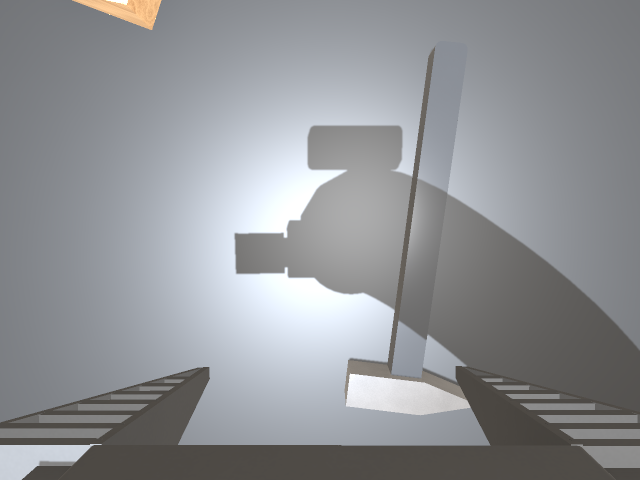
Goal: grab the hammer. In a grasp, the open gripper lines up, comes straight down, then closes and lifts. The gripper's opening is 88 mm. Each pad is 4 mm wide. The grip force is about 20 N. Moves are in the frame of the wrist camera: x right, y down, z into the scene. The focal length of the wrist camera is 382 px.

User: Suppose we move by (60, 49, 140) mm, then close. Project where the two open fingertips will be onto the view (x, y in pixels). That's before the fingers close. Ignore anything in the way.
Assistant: (347, 373) and (469, 372)

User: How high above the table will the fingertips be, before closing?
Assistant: 24 mm

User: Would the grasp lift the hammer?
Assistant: No
